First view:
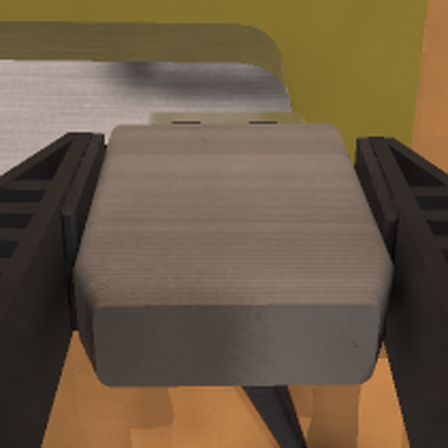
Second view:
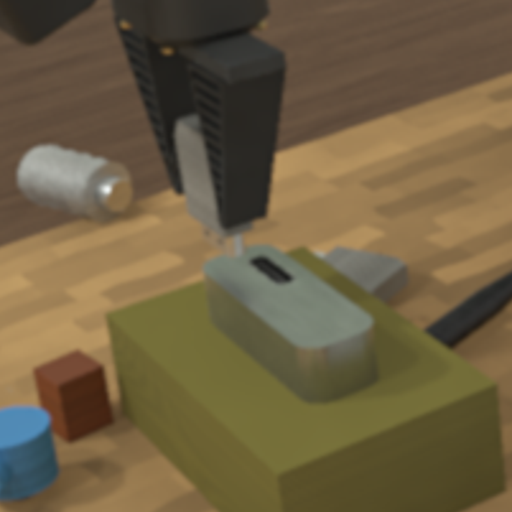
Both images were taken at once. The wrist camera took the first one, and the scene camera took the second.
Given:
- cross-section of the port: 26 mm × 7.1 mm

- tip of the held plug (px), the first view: (223, 131)
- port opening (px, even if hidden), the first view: (152, 164)
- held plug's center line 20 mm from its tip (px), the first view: (227, 201)
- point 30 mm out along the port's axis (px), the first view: (127, 276)
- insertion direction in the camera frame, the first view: [0.02, -0.37, 0.93]
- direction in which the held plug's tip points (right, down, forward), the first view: [-0.02, -0.37, 0.93]
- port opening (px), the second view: (271, 270)
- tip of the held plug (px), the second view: (224, 245)
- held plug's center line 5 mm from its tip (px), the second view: (222, 232)
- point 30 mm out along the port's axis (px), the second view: (260, 192)
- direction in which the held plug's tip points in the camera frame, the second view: [0.07, 0.93, 0.35]
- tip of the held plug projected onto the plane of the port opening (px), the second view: (227, 267)
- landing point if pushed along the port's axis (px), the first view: (224, 107)
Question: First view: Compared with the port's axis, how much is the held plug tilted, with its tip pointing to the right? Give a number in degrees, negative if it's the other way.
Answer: -2.3
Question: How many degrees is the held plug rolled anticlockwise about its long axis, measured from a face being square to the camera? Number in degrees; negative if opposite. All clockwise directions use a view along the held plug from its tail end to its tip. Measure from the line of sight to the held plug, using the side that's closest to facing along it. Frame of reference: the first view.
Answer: -3.5
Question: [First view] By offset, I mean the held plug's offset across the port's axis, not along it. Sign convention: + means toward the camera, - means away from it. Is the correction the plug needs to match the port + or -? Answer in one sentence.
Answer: The correction is -.
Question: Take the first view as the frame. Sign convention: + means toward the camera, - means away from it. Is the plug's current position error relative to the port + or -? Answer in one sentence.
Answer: The error is +.
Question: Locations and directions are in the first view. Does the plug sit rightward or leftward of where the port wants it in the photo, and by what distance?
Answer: Rightward, 11 mm
